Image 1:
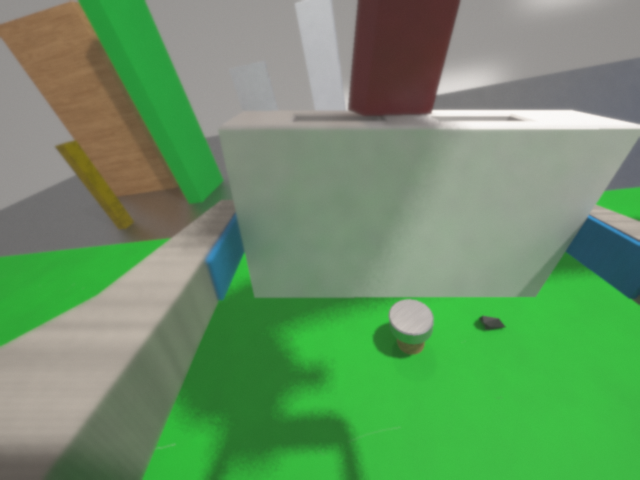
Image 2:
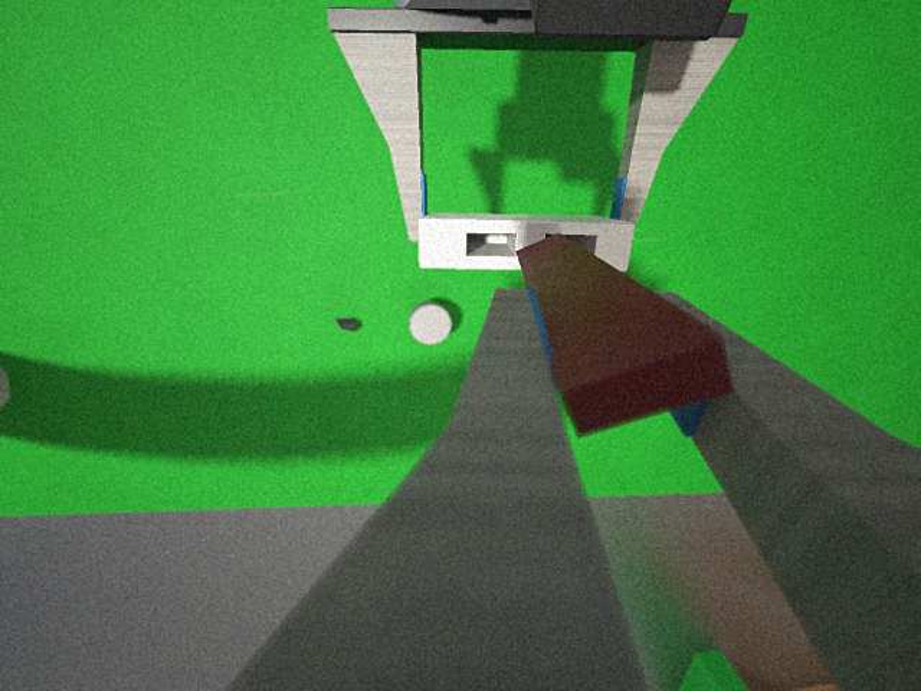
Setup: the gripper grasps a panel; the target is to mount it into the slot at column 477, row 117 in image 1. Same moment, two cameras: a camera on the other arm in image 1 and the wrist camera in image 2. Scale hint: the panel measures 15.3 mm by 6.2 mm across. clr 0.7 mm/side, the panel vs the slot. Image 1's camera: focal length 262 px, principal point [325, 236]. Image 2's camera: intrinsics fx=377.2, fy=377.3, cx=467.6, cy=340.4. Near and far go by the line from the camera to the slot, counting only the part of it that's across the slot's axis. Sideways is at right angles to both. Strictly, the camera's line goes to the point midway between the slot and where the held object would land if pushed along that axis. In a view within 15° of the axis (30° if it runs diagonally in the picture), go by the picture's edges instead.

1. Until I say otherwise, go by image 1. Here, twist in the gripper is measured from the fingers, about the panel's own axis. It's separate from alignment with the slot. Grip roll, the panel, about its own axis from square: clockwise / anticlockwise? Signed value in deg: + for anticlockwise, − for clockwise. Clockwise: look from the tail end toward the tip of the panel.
24.2
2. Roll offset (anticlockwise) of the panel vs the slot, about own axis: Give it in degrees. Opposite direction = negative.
24.2
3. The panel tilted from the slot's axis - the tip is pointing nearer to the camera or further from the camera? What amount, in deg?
Nearer, 1.1°
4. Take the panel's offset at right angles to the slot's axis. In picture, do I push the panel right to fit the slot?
Yes
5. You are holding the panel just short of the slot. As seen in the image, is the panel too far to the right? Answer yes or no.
No
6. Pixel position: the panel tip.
[389, 112]
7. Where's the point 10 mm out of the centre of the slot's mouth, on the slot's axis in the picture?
[497, 52]
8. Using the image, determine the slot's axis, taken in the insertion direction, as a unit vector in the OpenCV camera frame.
[0.00, 0.83, 0.56]
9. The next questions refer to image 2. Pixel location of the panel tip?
[540, 250]
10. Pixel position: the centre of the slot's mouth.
[490, 245]
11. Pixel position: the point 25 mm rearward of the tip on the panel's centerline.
[549, 263]
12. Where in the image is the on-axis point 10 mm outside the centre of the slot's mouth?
[492, 249]
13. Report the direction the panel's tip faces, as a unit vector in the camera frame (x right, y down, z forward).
[0.07, -0.36, 0.93]
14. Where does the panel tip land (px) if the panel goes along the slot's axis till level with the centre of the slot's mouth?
[539, 250]
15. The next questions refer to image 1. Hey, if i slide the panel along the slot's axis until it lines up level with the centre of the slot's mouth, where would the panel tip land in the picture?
[389, 115]
